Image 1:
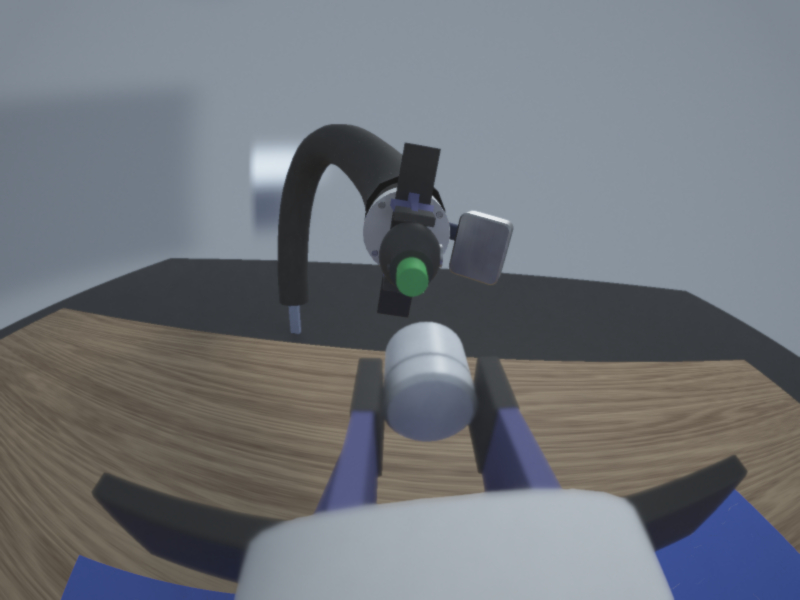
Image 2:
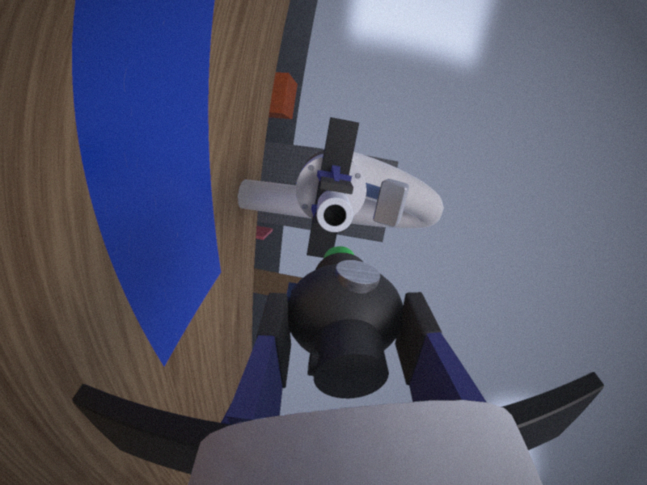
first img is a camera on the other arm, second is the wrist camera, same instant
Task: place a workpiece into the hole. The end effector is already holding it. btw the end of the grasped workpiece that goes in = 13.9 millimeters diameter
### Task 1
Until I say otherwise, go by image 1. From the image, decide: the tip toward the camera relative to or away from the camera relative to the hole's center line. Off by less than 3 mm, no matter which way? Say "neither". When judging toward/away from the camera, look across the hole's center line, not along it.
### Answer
neither
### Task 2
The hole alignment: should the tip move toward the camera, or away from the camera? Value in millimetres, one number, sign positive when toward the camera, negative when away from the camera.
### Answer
0
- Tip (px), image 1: (412,282)
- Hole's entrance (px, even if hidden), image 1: (424,355)
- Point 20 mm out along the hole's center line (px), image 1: (420,322)
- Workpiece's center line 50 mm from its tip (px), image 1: (409,249)
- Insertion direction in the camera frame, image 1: [0.00, 0.42, -0.91]
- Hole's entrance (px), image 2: (334,215)
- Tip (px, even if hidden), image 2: (339,259)
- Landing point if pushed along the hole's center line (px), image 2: (334,217)
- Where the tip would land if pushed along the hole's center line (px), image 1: (418,355)
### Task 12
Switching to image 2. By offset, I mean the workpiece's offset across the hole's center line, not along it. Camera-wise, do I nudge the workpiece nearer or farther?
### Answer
nearer
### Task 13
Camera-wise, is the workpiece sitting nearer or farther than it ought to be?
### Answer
farther
